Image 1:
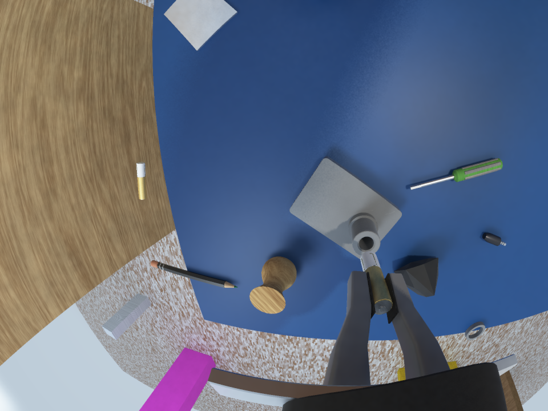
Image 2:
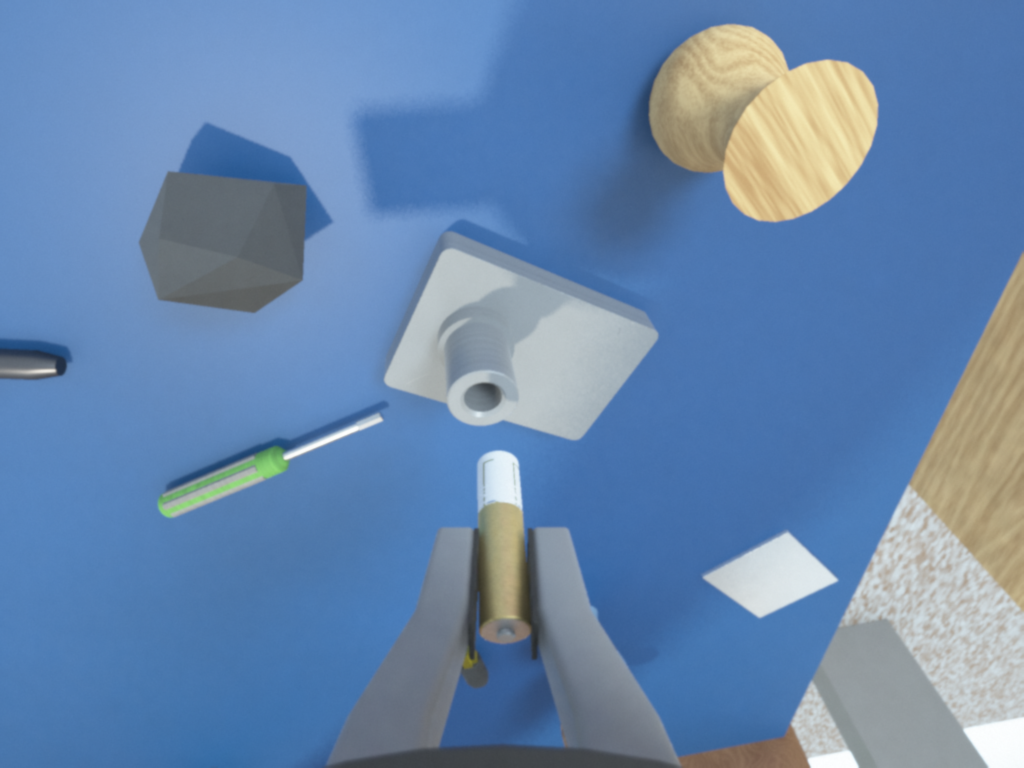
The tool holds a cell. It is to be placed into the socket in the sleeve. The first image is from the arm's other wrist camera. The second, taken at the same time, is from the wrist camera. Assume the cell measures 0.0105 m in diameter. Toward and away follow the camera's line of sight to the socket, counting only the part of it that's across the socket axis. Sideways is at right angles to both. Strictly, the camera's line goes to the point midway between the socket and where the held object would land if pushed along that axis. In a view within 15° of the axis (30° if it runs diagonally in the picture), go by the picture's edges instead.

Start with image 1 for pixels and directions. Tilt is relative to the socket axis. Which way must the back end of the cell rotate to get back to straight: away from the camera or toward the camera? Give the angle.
Toward the camera, 2°

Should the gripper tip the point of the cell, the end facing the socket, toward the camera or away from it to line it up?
Away from it

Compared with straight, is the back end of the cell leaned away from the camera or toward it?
Away from the camera

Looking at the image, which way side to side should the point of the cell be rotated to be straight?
Right

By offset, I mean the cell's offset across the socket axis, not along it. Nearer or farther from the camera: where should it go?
farther

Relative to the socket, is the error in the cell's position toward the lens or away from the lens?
Toward the lens
